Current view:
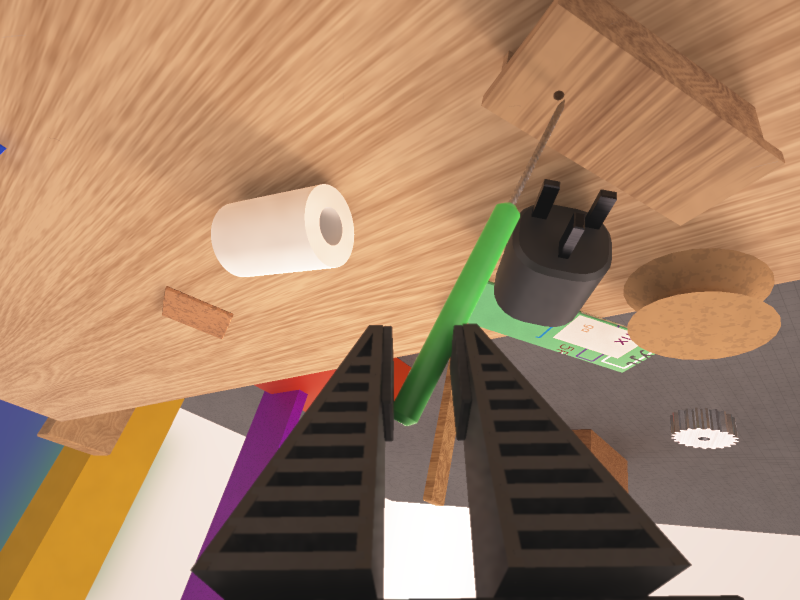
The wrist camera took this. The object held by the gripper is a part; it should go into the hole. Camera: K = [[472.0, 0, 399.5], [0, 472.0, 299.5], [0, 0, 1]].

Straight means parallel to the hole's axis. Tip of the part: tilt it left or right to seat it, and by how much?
Left by 18°
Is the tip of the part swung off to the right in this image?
Yes.
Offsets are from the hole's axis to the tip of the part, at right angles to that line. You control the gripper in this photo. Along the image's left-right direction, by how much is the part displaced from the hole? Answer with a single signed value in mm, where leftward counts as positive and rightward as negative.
-1.7 mm
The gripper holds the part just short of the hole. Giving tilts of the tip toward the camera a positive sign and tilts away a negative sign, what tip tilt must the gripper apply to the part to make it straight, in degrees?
-11°
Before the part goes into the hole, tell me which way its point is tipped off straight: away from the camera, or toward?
Toward
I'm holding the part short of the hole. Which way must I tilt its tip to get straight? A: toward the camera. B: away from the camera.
B
